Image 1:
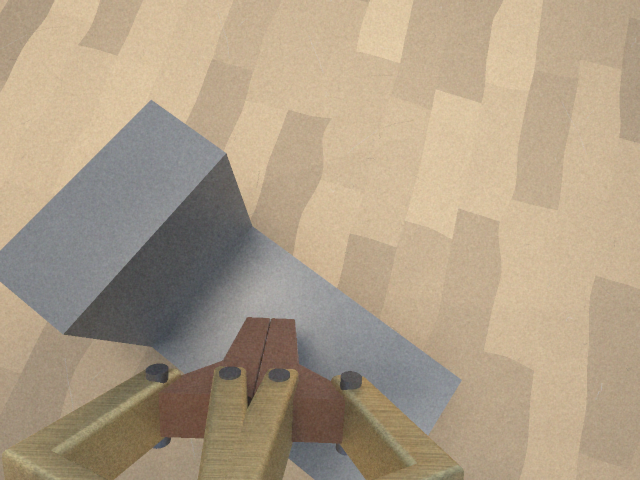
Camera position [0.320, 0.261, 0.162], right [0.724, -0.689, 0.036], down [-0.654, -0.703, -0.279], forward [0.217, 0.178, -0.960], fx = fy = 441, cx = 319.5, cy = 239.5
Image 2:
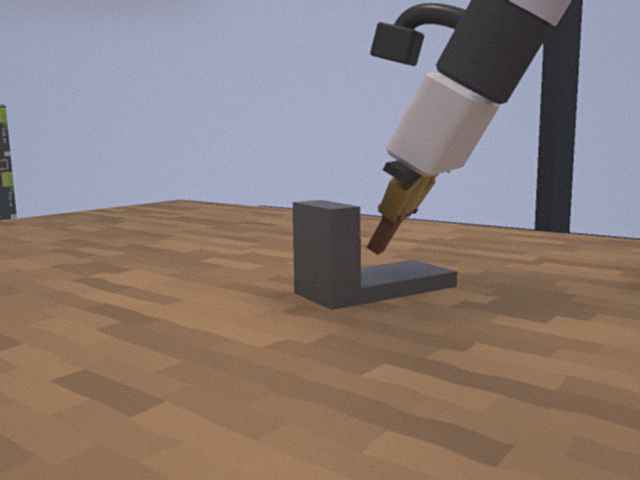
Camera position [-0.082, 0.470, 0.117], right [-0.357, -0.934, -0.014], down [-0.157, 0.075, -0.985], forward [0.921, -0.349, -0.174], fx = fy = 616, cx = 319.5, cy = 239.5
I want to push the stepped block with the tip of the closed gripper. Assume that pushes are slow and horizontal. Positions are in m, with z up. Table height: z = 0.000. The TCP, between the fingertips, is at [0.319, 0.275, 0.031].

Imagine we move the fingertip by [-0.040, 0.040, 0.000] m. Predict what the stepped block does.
It slides, and turns clockwise by about 15° (seen from above).

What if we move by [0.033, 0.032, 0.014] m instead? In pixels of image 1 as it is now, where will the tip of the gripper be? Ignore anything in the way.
[278, 171]

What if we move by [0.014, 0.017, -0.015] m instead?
[270, 271]
